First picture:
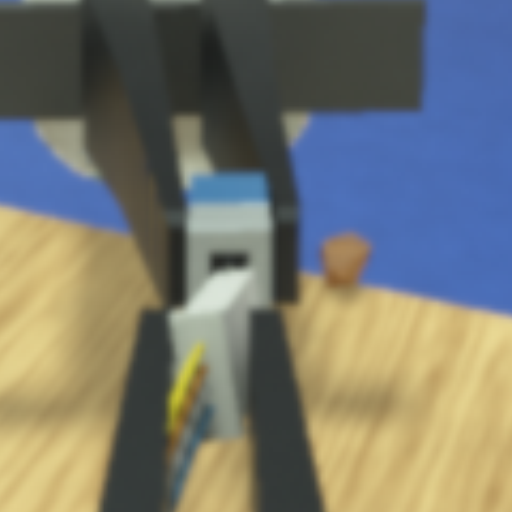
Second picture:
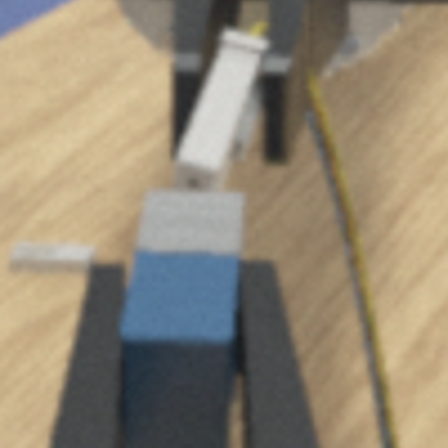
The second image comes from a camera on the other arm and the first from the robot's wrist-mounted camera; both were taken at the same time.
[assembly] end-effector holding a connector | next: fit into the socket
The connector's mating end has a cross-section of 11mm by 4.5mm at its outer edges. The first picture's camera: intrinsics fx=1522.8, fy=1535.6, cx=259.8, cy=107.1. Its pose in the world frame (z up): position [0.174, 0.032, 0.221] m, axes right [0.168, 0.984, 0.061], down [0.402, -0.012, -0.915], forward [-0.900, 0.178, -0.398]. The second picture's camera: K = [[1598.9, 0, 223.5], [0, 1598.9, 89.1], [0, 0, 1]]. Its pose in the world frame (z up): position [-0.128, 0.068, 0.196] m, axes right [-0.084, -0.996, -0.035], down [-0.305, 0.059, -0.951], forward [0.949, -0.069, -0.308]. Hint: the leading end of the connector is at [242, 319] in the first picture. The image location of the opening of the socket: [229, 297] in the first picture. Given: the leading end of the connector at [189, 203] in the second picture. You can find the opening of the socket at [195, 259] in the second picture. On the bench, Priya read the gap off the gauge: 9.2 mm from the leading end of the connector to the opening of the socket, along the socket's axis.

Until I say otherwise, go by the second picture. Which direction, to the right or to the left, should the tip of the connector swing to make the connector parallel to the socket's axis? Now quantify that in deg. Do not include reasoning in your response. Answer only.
8.8° right
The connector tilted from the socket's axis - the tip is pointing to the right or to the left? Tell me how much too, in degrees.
8.8° left
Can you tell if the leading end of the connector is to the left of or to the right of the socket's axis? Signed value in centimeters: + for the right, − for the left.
-0.14
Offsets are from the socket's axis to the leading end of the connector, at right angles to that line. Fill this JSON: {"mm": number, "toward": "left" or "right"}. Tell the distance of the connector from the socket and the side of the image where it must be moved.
{"mm": 1.4, "toward": "right"}
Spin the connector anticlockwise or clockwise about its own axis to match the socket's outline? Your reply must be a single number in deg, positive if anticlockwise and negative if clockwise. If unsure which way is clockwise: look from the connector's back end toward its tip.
-10.4
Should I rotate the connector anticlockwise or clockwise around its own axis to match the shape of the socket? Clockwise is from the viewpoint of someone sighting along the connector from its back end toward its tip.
Clockwise
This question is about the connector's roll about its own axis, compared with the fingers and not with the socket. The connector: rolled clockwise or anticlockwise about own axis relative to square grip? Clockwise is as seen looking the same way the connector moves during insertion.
Anticlockwise
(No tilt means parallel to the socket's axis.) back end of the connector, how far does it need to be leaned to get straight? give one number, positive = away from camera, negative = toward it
+9.1°
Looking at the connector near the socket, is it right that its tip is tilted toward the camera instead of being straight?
No
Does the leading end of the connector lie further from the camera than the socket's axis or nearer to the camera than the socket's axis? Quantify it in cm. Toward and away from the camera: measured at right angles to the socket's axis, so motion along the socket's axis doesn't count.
0.07 cm nearer
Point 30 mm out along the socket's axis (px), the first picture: [233, 407]
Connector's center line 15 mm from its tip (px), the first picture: [220, 354]
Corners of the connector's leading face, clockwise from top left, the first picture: [214, 273], [254, 268], [270, 365], [231, 370]
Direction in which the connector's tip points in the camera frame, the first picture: [0.14, -0.10, 0.99]
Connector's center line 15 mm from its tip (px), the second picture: [221, 121]
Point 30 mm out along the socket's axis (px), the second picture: [213, 117]
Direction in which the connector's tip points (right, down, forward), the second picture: [-0.22, 0.57, -0.79]
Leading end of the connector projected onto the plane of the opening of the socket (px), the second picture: [182, 252]
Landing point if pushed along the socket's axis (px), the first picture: [241, 290]
